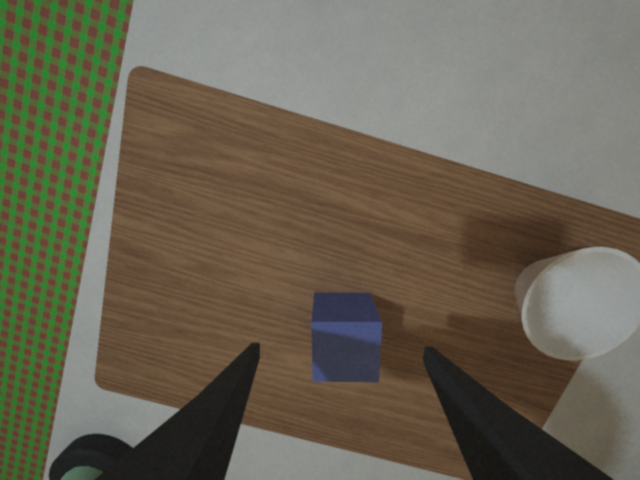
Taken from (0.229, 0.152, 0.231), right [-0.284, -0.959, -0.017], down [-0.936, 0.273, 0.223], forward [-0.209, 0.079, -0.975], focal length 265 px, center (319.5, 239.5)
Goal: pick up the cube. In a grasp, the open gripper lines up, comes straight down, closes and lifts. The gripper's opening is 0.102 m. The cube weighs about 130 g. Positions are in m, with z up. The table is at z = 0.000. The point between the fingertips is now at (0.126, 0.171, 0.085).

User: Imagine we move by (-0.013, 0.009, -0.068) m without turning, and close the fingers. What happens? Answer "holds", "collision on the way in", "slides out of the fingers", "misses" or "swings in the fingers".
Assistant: holds

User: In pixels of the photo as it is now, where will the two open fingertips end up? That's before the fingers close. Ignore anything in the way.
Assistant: (273, 315) and (388, 318)

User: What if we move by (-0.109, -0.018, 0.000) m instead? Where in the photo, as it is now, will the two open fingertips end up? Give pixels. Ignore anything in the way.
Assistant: (334, 474) and (480, 479)

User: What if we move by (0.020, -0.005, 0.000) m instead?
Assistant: (256, 319) and (424, 323)
